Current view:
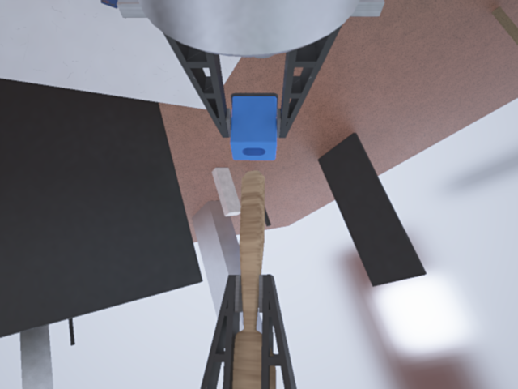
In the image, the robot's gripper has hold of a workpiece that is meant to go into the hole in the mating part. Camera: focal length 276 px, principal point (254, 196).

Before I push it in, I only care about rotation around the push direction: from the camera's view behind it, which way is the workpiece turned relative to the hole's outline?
Counterclockwise

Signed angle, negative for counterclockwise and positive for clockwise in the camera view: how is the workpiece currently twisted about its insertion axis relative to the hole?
-19°

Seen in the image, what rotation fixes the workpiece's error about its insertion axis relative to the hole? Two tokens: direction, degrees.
clockwise 19
